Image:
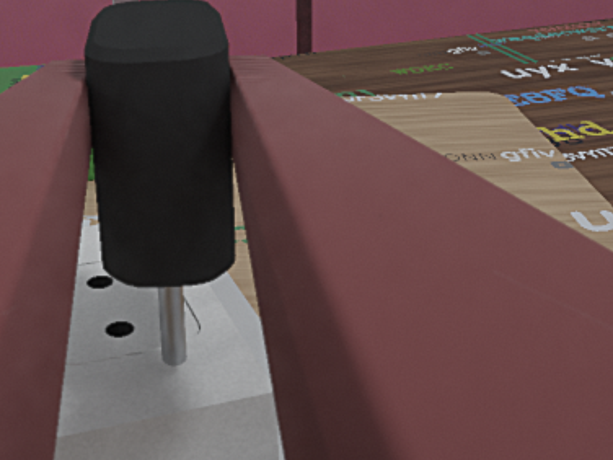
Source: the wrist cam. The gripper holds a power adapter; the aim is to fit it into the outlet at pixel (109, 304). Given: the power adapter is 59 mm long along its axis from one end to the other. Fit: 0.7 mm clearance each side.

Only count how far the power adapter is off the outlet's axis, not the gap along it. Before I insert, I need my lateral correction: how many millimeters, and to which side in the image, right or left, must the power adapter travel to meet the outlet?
11.9 mm, left
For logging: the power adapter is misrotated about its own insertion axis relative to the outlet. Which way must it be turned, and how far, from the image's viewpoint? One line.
counterclockwise 14 degrees
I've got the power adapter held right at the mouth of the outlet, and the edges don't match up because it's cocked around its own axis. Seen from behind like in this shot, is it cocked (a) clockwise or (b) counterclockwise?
a
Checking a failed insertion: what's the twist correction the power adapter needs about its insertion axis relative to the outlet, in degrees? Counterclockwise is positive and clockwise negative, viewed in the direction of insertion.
14°
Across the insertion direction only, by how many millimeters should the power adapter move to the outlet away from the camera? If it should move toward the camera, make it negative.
+14.8 mm
